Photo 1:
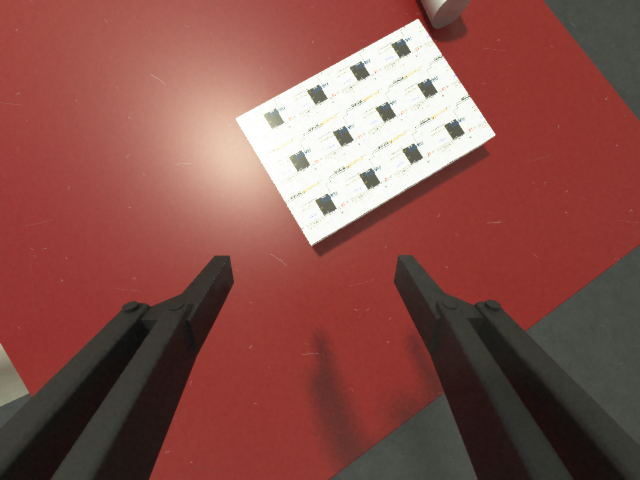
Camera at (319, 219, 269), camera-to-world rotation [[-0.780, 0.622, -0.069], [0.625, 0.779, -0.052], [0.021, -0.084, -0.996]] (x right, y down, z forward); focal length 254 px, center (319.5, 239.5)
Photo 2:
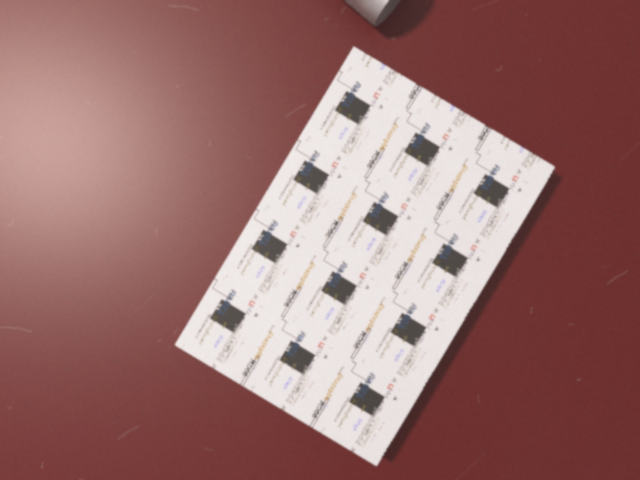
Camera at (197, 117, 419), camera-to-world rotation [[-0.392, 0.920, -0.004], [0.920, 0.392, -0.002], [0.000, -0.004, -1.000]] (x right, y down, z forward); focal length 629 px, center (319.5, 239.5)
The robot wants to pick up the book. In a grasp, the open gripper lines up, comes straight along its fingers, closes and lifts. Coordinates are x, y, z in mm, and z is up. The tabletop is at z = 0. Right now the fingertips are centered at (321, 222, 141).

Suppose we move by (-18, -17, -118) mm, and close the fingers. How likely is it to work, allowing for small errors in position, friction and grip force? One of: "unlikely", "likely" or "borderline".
unlikely

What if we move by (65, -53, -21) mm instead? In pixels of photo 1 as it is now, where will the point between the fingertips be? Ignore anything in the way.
(169, 267)

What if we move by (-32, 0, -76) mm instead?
(345, 241)

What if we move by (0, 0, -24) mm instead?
(314, 268)

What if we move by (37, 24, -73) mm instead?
(295, 320)
